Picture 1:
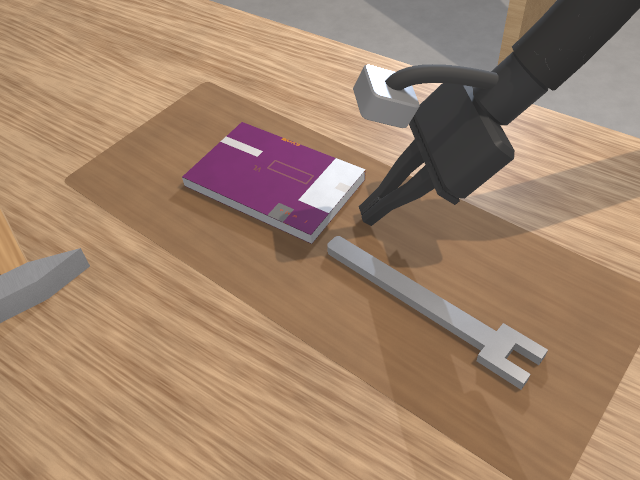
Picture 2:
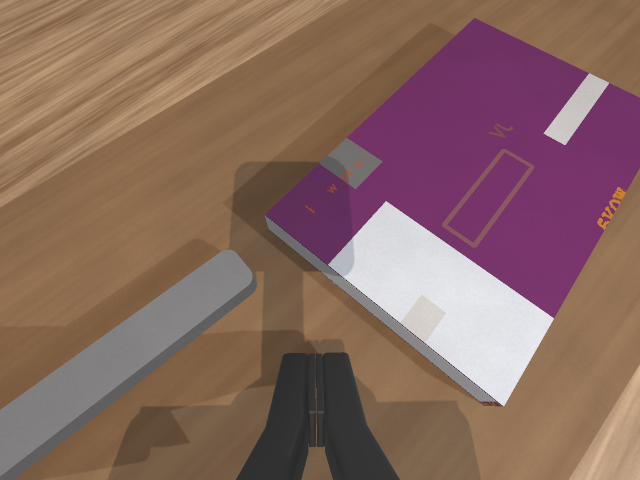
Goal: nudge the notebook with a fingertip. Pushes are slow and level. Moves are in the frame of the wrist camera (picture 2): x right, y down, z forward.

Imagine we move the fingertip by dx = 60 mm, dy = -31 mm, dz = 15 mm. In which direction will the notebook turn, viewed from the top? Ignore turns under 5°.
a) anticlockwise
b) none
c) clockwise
a
